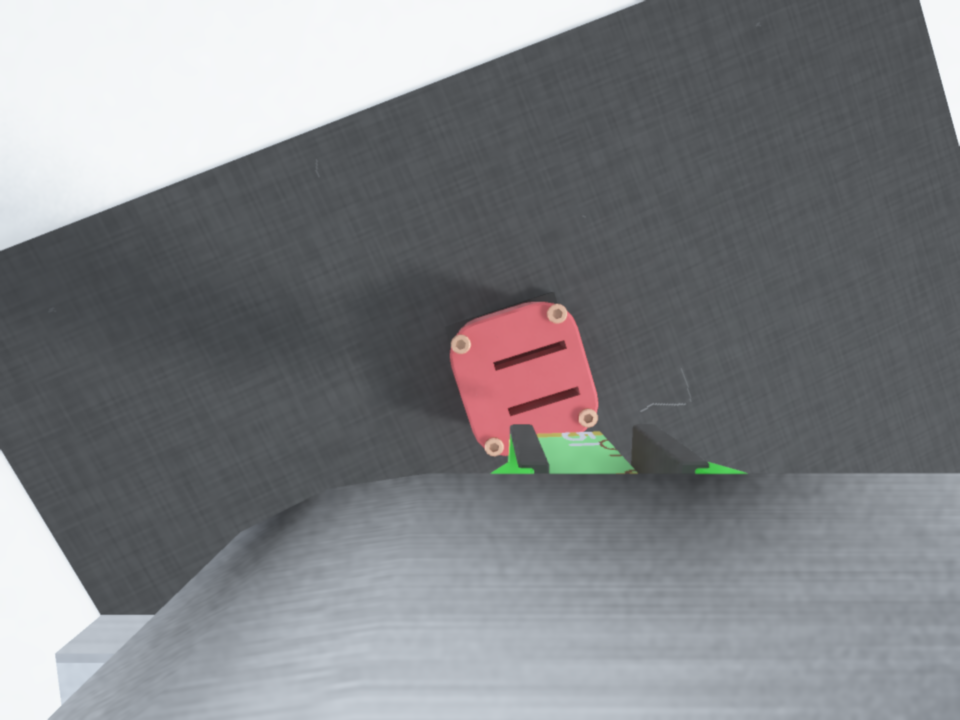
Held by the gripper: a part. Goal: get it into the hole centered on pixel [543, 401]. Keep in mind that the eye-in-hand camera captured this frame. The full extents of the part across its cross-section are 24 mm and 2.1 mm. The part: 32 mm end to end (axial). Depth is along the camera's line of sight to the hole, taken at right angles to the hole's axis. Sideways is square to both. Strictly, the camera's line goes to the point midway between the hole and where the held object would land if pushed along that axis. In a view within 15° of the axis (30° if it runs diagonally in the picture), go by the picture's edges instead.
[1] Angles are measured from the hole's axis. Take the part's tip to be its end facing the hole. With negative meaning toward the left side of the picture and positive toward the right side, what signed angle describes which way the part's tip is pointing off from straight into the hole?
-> -2°
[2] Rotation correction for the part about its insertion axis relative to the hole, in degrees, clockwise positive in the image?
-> -18
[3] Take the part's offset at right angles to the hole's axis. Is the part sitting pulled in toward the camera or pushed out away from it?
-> Pushed out away from the camera, 5.6 mm.
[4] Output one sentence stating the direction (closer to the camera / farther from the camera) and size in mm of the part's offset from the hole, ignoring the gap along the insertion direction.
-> The part is 5.6 mm farther from the camera.
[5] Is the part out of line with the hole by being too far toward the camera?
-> No
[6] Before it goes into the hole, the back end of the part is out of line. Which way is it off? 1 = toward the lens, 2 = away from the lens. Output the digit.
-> 2
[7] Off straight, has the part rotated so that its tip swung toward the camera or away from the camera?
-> Toward the camera
